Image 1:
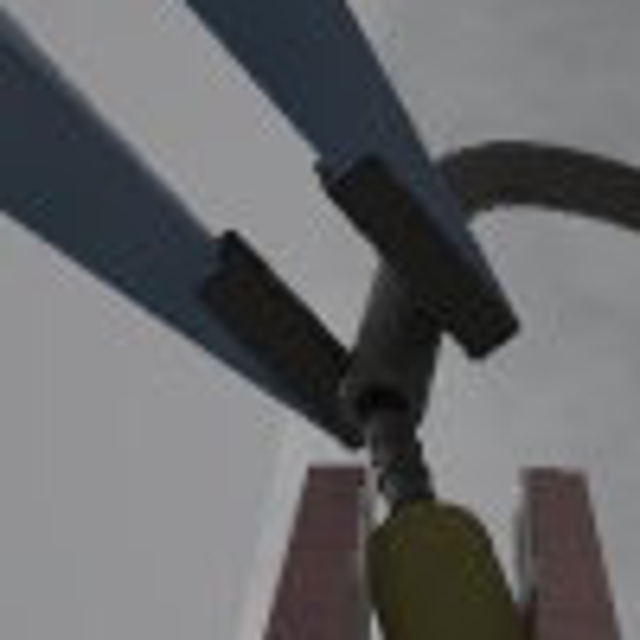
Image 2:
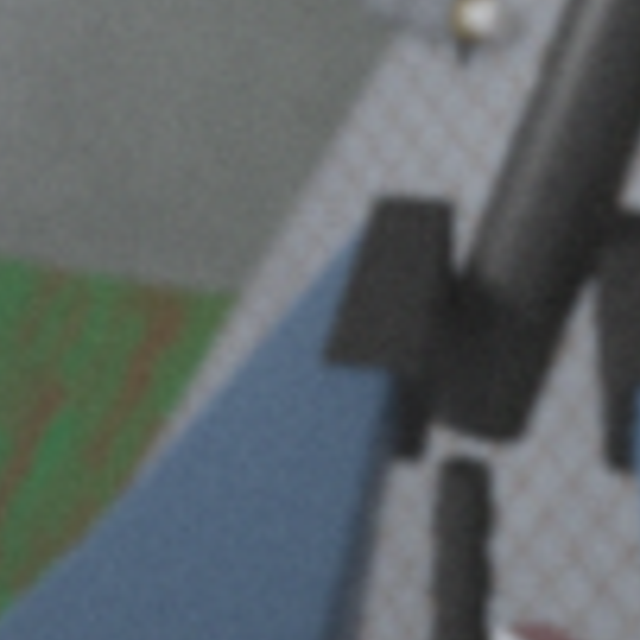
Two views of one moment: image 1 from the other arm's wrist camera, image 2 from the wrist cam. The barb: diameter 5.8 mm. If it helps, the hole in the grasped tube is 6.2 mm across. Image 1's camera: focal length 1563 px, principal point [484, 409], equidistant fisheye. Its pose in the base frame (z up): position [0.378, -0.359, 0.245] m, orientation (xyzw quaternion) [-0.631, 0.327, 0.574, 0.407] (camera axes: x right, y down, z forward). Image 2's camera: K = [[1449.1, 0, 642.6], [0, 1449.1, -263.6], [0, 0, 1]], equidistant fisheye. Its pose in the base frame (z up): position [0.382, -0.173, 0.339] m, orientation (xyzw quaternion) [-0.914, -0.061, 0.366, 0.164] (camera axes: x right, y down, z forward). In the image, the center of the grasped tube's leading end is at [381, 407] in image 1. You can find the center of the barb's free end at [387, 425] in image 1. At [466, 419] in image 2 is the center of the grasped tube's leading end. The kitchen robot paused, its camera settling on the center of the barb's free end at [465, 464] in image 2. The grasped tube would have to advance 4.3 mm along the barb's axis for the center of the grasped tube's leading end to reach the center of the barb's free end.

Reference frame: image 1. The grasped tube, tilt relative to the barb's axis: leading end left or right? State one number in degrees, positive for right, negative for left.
-18.4
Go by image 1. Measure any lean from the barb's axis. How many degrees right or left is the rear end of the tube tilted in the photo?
18.4° right.
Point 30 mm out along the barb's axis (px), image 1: [352, 312]
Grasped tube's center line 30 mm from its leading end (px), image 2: [597, 89]
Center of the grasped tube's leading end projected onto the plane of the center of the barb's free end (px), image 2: [465, 464]
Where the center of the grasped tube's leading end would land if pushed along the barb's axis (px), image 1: [387, 425]
